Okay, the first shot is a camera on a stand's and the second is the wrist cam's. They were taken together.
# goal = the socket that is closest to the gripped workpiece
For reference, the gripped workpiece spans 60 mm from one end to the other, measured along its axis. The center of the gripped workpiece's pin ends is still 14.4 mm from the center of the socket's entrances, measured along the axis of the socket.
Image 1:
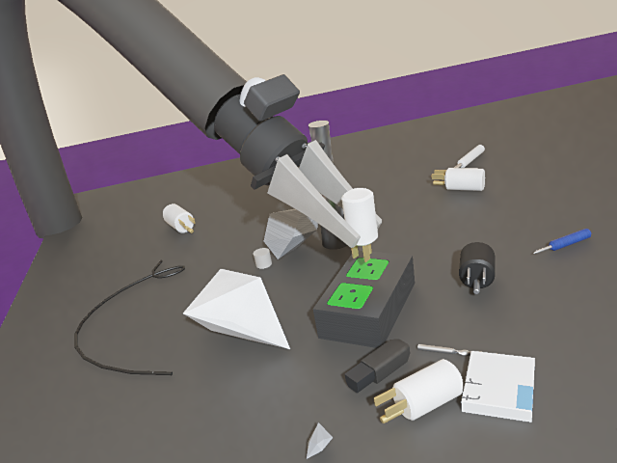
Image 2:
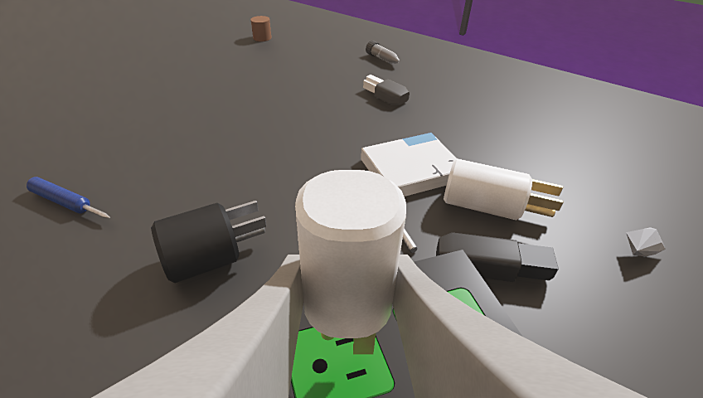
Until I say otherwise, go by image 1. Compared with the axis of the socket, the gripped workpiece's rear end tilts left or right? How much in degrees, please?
0.0°
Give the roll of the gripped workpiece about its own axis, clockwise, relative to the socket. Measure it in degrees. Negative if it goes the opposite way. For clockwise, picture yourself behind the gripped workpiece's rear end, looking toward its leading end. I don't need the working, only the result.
17.1
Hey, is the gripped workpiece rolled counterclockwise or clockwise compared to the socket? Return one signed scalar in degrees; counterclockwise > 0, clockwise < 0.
-17.1
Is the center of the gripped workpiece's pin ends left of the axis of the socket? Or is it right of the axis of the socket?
left
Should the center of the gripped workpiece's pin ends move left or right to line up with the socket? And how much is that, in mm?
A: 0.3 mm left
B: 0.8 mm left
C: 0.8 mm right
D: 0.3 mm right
C
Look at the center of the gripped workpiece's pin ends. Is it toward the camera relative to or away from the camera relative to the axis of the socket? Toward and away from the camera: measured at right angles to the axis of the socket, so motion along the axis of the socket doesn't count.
toward
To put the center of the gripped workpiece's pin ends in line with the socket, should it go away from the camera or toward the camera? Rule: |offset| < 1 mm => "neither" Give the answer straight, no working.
away
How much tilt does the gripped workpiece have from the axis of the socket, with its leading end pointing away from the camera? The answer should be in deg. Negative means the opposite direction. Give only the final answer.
0.0
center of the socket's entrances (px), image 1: [367, 268]
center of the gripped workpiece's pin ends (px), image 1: [365, 256]
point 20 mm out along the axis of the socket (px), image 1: [365, 248]
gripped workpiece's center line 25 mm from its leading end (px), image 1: [361, 230]
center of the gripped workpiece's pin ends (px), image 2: [346, 334]
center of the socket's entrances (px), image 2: [336, 361]
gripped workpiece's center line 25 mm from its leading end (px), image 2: [347, 287]
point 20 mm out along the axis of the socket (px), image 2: [336, 329]
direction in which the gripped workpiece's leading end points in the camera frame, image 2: [-0.01, 0.74, 0.67]
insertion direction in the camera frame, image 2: [-0.01, 0.74, 0.67]
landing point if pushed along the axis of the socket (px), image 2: [345, 356]
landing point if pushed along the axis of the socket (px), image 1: [366, 270]
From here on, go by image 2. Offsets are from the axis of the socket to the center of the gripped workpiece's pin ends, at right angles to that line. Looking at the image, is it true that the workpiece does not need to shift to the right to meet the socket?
Yes
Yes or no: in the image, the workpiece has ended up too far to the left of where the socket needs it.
No
